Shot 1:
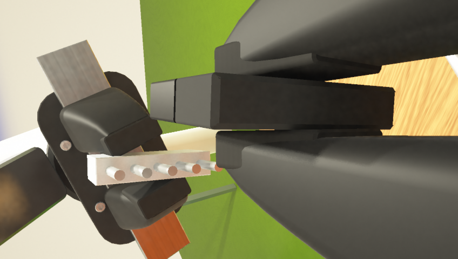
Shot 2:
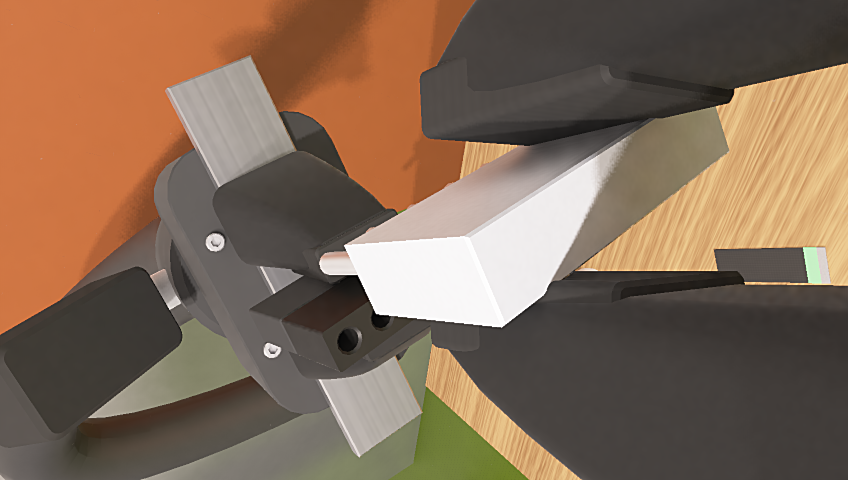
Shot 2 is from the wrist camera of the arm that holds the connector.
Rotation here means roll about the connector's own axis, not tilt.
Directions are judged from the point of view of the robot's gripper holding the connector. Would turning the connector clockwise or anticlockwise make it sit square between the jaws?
Clockwise

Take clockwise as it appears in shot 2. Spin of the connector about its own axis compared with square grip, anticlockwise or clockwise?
Anticlockwise

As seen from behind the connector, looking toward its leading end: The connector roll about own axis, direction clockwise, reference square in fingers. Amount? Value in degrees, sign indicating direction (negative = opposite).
-25

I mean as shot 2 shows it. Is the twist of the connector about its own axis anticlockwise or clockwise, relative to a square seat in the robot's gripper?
Anticlockwise
